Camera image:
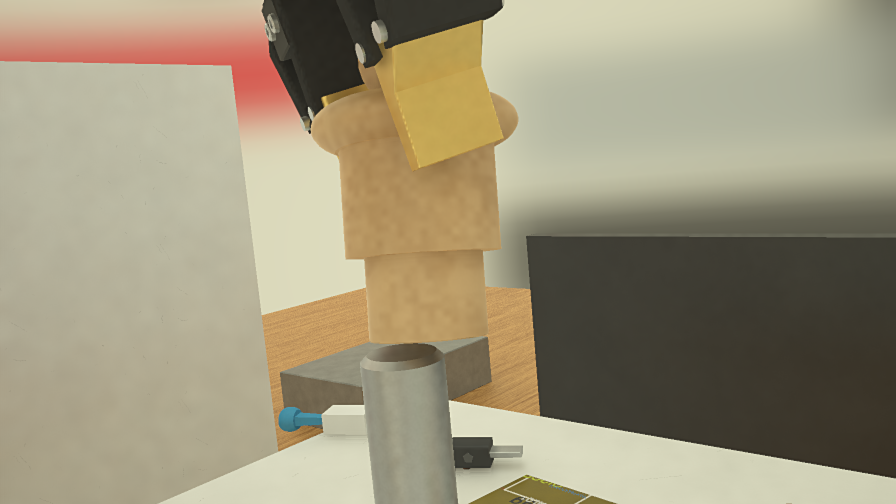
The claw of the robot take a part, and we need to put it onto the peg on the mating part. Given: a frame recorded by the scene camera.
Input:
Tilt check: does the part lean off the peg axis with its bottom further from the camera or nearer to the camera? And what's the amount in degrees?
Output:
nearer, 9 degrees
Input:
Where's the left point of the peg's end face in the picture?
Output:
(366, 355)
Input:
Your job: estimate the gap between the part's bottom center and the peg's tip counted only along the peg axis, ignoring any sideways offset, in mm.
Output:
2.7 mm
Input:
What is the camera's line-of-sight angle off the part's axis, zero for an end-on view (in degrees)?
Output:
86 degrees
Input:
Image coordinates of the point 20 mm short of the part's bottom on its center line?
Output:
(424, 262)
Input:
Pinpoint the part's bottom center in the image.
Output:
(429, 337)
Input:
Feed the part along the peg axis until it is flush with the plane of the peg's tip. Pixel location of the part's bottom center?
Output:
(430, 347)
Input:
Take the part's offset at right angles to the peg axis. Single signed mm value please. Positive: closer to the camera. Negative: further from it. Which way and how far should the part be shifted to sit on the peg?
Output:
1.9
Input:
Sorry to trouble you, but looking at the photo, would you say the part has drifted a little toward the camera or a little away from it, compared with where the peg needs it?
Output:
away
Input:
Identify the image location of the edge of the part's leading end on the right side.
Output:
(488, 333)
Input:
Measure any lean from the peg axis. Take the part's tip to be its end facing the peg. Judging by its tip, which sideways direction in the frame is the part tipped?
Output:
Left
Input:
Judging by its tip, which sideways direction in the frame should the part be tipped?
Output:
Right
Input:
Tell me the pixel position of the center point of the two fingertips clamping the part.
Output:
(420, 173)
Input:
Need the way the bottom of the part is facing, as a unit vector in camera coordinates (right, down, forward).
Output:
[0.07, 1.00, -0.03]
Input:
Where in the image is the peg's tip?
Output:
(401, 352)
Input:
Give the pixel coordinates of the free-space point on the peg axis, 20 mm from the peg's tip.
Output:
(394, 277)
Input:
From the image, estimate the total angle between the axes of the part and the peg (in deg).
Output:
9 degrees
